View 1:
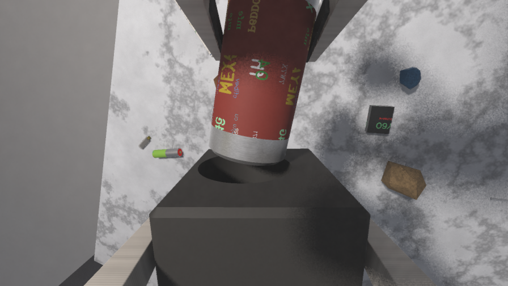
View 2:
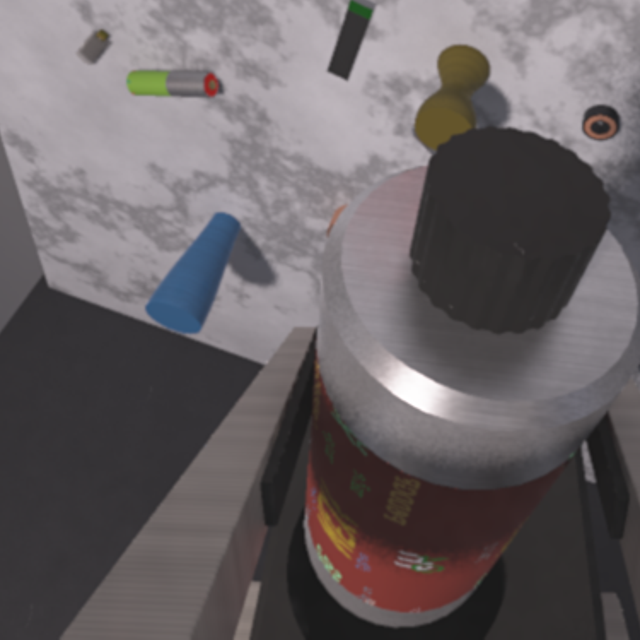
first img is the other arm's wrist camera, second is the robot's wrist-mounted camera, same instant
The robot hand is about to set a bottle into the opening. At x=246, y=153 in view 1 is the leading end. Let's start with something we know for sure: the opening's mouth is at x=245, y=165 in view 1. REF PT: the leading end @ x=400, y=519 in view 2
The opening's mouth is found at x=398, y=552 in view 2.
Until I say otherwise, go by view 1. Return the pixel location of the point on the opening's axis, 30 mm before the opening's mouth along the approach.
x=243, y=101
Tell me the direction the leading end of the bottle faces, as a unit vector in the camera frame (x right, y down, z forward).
[-0.18, 0.96, 0.22]
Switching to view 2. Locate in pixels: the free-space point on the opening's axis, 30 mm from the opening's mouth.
x=386, y=491
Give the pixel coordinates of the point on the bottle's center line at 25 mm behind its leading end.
x=418, y=468
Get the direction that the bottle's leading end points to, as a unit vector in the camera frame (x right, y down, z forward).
[-0.17, 0.69, 0.70]
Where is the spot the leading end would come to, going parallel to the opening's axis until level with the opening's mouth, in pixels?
x=401, y=528
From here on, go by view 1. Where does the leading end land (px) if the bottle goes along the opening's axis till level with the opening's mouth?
x=246, y=162
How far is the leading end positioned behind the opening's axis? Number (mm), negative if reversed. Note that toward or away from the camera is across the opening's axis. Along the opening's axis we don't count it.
4.6
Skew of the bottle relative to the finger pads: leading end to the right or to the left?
left
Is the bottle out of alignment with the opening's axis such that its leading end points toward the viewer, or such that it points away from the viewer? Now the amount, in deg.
1° away
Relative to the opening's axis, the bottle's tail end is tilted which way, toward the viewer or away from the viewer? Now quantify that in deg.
1° toward
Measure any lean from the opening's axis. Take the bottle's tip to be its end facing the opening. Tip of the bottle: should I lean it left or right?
Right.
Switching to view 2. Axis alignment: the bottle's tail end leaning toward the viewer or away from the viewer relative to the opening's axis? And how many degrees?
3° toward
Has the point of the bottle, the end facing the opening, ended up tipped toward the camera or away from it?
Away from it
